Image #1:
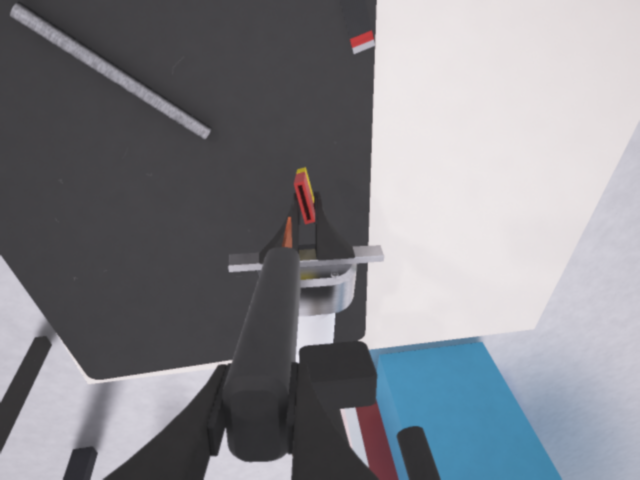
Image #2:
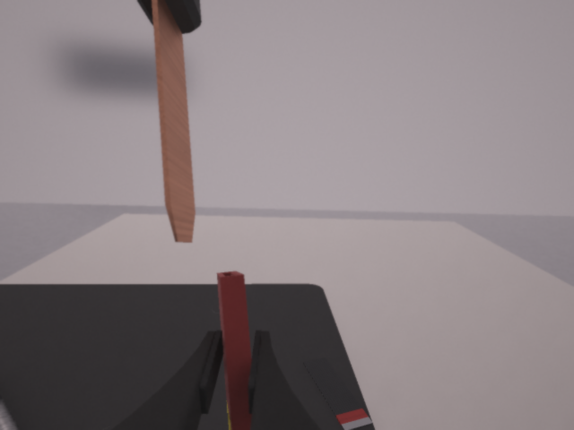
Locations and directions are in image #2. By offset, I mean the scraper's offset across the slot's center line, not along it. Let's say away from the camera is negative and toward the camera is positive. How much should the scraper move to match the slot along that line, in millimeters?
-10.9 mm

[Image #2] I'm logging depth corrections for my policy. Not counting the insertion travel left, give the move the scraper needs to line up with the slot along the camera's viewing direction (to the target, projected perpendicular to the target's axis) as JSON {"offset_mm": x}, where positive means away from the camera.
{"offset_mm": 10.9}

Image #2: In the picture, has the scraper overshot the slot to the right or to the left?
It has overshot to the left.
